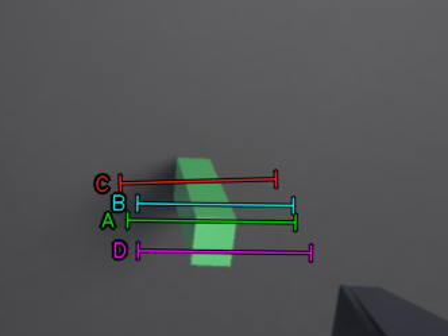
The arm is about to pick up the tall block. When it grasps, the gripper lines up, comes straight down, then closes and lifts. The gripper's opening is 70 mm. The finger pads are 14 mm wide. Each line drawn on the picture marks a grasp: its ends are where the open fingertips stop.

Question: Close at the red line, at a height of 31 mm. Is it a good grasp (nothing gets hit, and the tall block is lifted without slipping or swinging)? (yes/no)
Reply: yes
